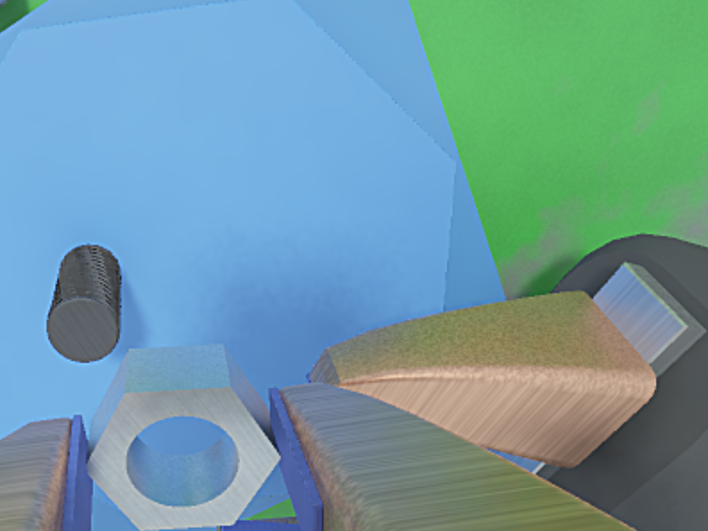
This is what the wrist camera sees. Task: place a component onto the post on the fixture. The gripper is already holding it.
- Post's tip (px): [83, 332]
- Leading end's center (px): [180, 414]
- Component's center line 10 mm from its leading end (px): [182, 449]
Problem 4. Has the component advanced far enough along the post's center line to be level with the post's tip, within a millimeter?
No
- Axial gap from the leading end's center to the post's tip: 37.8 mm
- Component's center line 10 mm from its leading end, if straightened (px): [184, 449]
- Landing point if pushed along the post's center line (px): [168, 318]
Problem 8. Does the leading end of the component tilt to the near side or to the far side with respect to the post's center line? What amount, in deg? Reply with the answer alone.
0°
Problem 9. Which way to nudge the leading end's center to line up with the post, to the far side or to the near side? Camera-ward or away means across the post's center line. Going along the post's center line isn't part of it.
Far side
